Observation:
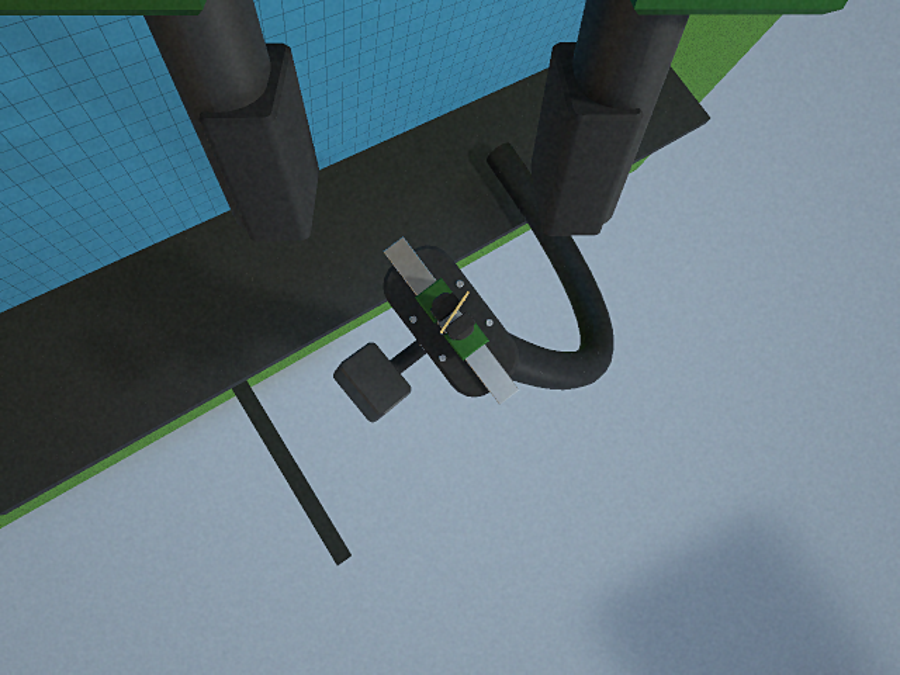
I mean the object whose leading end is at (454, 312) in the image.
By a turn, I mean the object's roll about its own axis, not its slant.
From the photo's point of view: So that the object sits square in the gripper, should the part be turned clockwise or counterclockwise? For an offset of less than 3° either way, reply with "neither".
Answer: clockwise
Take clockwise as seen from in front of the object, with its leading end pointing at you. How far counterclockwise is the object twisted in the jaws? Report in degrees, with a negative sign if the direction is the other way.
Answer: 18.8
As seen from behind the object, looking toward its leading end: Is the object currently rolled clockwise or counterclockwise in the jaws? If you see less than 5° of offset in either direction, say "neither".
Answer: clockwise
